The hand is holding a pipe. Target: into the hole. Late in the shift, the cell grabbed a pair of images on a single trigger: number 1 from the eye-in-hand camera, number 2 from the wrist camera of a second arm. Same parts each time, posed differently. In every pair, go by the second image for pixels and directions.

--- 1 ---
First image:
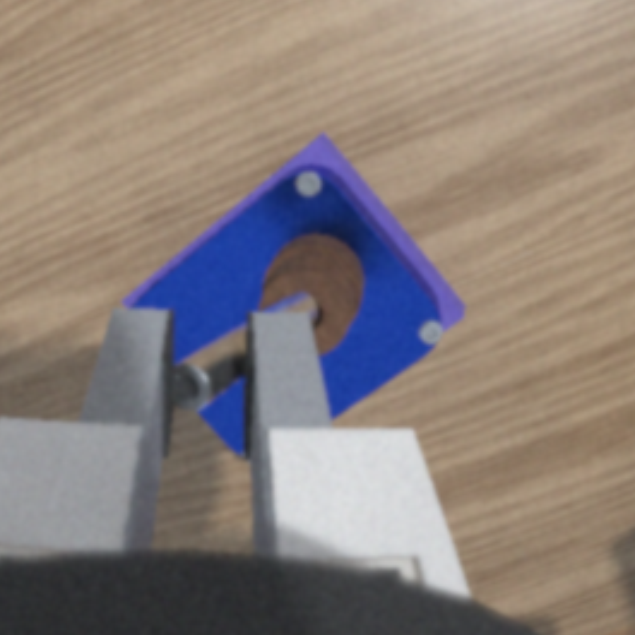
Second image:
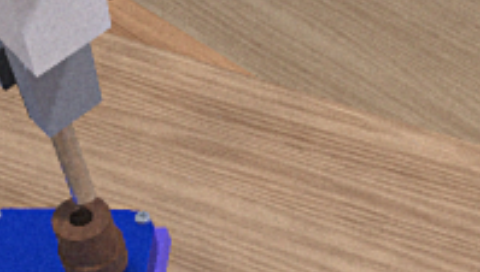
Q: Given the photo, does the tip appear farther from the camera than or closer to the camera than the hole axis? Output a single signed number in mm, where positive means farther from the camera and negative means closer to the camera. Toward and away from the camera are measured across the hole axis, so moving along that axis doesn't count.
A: 1.7
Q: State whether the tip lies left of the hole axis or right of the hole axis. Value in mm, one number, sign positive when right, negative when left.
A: 3.9
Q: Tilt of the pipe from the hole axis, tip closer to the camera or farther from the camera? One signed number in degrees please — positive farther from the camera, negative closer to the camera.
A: -14
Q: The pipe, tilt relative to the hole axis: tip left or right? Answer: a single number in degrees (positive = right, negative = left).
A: 0

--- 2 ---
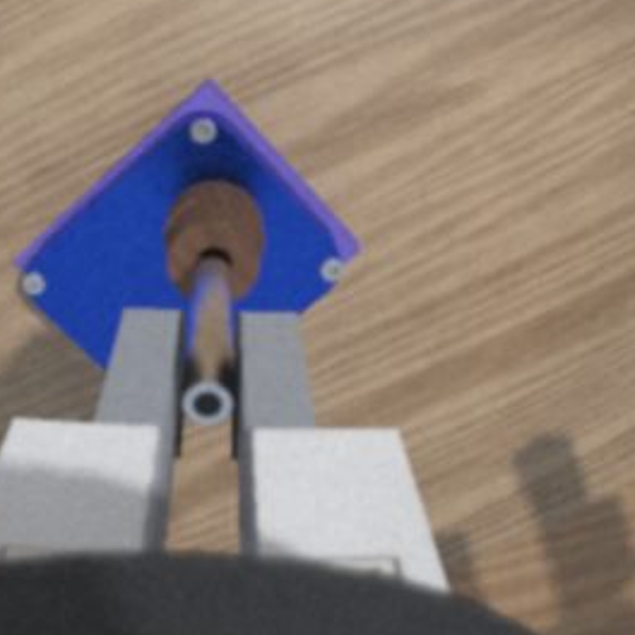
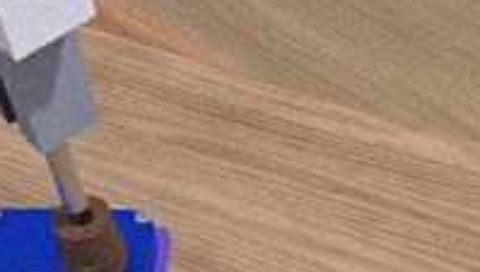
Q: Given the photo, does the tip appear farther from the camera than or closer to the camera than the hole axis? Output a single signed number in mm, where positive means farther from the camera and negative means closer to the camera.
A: 0.0
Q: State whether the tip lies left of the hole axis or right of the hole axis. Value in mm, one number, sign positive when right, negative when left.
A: 0.0
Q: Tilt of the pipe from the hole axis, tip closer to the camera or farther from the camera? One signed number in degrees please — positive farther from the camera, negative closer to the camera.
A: 0
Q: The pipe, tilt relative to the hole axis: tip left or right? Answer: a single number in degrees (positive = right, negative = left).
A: 0

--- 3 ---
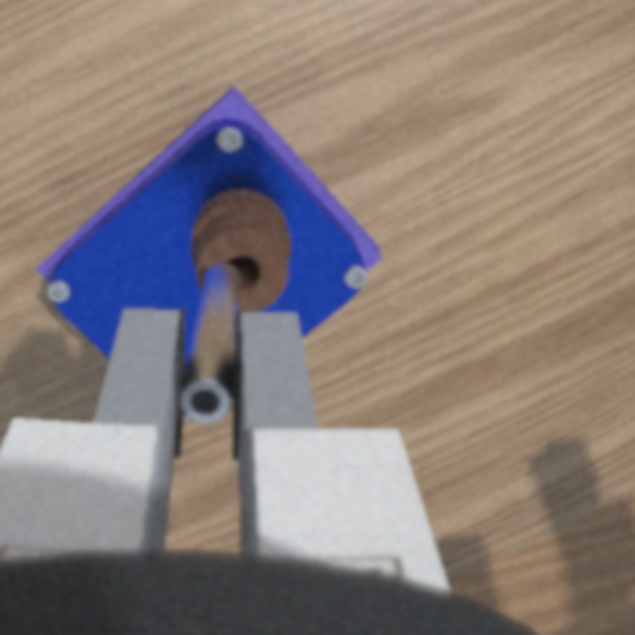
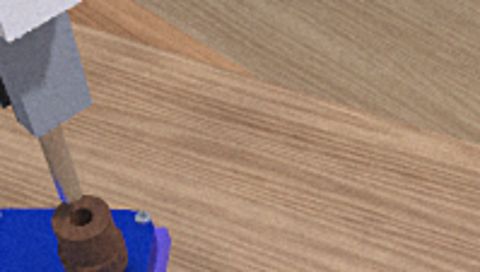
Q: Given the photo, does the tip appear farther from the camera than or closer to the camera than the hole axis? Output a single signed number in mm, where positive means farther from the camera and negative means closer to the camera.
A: 5.0
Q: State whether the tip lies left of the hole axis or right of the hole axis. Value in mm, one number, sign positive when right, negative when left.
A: -0.6
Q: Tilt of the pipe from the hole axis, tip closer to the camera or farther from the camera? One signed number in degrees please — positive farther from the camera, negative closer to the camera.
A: -3
